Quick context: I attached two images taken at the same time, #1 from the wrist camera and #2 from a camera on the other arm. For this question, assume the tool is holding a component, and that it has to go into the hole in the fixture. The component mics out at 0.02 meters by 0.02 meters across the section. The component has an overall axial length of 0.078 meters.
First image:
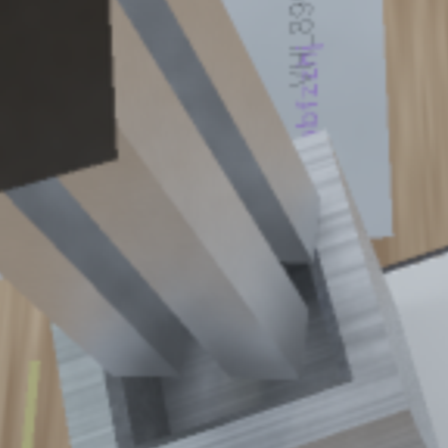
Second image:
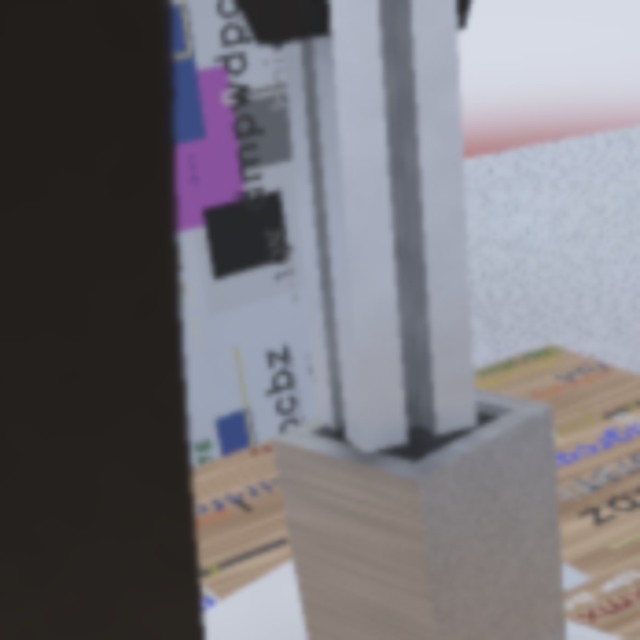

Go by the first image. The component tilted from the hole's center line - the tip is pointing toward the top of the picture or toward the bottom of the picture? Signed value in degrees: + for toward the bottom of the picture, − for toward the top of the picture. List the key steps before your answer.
Tip at (218, 284)
30 mm back along its center line: (132, 169)
If it were straight, that would be at (134, 154)
The difference has a component of 14.4 px toward the bottom of the picture
At about 10.17 px/mm, that's 14.4 / 10.17 = 1.4 mm
Its tail end leans asin(1.4 / 30) = 3° that way, so its tip points toward the top of the picture
Answer: -3

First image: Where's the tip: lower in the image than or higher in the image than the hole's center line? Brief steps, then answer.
Tip at (218, 284), hole at (212, 311)
Gap along the axis ≈ 0.6 mm
Pushed straight in, it lands at (220, 287)
Its miss has a component of 24.4 px toward the top of the picture
Scale that way ≈ 8.95 px/mm
Offset = 24.4 / 8.95 = 2.7 mm
Answer: higher

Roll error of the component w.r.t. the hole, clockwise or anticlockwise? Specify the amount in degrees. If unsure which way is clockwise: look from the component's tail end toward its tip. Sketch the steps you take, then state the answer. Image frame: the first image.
Across its tip, its midline runs from (127, 283) to (311, 285)
Matched to the hole, that would run from (127, 315) to (308, 254)
So it's rolled about 21° clockwise
Answer: clockwise, 21 degrees

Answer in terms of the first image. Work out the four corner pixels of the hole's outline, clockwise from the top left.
(95, 254), (287, 190), (337, 373), (130, 443)

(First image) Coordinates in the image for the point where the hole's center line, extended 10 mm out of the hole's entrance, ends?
(186, 274)

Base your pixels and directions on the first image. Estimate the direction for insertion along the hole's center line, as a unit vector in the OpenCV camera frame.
[0.11, 0.53, 0.84]

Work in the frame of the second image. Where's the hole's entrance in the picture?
(411, 420)

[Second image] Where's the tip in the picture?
(395, 420)

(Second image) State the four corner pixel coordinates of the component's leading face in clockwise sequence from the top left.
(317, 417), (421, 392), (476, 425), (365, 453)

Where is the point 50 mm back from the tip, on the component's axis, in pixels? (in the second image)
(373, 122)

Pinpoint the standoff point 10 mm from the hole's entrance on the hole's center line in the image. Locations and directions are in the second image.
(404, 365)

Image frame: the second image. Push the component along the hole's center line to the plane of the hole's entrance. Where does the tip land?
(395, 424)
